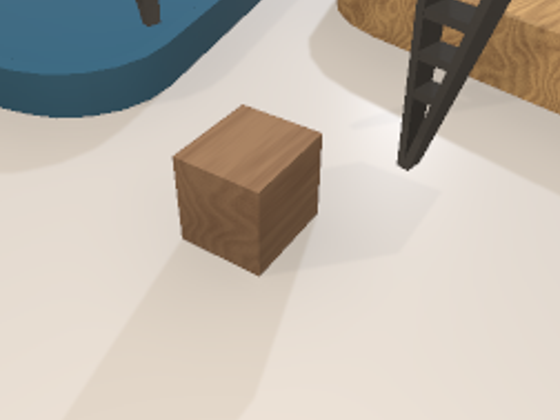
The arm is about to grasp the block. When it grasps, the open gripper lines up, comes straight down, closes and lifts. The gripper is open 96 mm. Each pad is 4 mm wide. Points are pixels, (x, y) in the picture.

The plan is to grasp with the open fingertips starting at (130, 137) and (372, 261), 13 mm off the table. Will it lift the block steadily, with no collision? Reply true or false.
true
